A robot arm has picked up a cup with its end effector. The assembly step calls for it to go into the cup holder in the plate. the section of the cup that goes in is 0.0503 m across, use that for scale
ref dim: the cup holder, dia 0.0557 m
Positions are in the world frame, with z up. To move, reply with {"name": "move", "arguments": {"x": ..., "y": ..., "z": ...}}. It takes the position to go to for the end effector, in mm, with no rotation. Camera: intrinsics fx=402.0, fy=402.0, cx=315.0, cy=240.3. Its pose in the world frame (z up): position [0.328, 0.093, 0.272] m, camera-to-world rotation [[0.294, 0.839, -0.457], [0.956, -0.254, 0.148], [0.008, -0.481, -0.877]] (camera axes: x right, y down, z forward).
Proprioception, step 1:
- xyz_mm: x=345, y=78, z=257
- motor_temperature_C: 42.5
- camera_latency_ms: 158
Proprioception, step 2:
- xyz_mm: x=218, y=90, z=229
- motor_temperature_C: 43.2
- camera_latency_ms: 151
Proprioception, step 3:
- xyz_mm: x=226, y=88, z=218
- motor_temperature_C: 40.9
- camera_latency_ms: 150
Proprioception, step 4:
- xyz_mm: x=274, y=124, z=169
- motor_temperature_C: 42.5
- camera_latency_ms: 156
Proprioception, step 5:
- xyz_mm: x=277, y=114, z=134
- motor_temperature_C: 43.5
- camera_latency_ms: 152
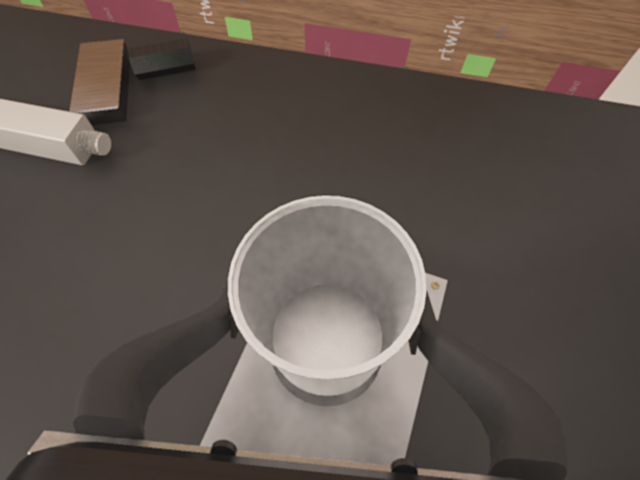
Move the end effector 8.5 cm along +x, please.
{"name": "move", "arguments": {"x": 362, "y": 114, "z": 134}}
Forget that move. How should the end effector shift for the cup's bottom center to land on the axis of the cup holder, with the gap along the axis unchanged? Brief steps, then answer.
Now at x=277, y=114, z=134
Move by x=-1, y=1, z=0
x: 277 - 1 = 276
y: 114 + 1 = 115
z: 134 + 0 = 134
Answer: {"name": "move", "arguments": {"x": 276, "y": 115, "z": 134}}
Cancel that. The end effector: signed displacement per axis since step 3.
x=51, y=26, z=-84
